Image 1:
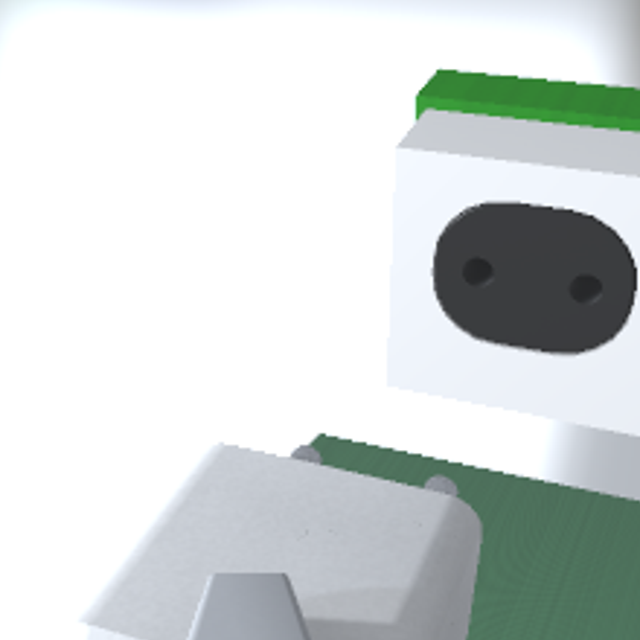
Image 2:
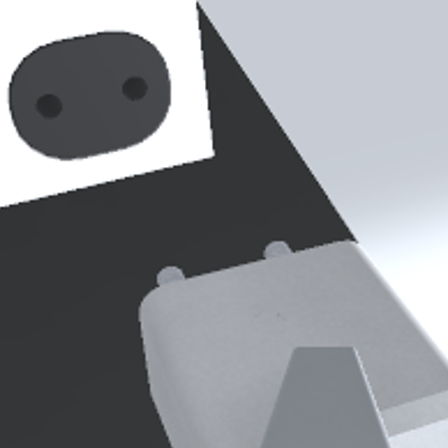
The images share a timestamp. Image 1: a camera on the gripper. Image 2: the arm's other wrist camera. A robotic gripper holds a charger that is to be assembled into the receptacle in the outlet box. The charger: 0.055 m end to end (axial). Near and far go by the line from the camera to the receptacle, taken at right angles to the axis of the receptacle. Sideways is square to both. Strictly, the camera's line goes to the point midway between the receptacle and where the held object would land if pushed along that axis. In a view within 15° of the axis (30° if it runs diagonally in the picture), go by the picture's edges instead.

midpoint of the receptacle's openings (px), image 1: (531, 280)
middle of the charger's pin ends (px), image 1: (374, 471)
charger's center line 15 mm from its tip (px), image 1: (338, 535)
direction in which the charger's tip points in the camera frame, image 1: [0.39, -0.54, 0.75]
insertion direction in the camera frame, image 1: [0.40, -0.56, 0.72]
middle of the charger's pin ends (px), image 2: (222, 262)
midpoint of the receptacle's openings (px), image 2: (92, 97)
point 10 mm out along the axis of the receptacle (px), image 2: (103, 115)
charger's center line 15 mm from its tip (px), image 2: (252, 314)
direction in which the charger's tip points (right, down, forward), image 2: [-0.38, -0.55, 0.74]
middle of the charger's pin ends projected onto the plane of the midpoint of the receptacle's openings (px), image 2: (125, 106)
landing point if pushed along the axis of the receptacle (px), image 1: (495, 255)

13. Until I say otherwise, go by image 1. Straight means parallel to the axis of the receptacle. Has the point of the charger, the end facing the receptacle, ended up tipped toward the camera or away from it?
Away from it

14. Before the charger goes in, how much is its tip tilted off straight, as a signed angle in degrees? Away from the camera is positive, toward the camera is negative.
+2°

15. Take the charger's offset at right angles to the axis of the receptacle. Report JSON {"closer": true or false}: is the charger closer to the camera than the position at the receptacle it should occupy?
{"closer": true}

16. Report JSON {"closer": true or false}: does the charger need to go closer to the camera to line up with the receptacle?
{"closer": false}

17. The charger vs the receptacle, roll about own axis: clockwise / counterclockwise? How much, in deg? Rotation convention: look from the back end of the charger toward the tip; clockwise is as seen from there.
1° clockwise

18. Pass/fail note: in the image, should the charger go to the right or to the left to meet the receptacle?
To the right

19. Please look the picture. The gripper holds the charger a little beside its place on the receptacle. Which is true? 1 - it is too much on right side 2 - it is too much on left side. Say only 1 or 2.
2

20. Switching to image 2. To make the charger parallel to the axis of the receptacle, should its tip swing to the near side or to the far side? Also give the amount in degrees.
2° to the far side
